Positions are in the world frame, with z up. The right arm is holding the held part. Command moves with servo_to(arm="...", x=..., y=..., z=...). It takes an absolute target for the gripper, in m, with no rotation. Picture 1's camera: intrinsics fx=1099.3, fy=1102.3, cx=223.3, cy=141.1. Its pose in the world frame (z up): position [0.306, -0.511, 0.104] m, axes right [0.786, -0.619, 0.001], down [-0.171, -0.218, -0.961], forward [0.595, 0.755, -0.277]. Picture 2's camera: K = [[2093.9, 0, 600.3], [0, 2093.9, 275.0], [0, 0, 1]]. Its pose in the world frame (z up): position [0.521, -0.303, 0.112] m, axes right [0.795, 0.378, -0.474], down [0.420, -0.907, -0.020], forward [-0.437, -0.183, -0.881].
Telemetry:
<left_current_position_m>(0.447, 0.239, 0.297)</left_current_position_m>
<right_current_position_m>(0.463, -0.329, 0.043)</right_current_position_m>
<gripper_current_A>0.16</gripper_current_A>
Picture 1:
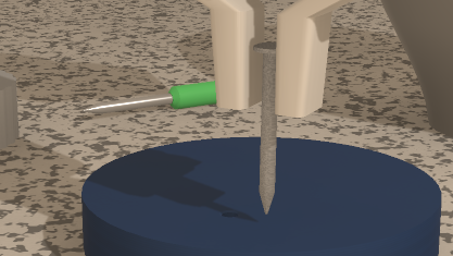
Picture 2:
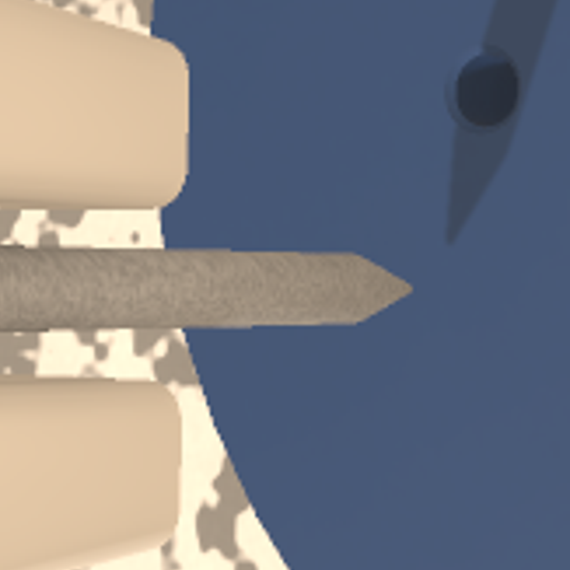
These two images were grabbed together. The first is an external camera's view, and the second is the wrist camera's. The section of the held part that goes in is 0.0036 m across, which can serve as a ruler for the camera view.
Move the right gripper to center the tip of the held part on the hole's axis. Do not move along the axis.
servo_to(arm="right", x=0.461, y=-0.318, z=0.043)
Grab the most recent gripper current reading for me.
0.16 A
